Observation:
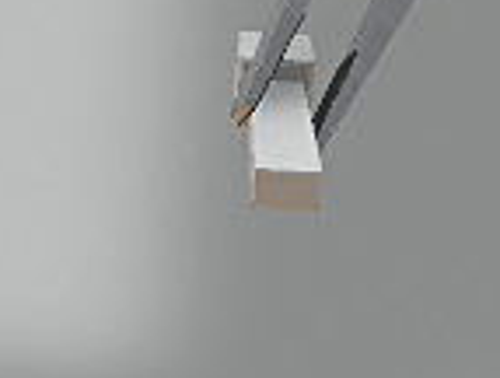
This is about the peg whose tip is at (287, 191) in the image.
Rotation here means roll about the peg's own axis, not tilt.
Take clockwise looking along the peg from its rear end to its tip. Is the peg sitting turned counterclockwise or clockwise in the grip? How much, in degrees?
Clockwise, 31.2°
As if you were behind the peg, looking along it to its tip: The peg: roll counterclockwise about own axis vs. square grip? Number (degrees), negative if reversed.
-31.2
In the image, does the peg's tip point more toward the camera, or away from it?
Toward
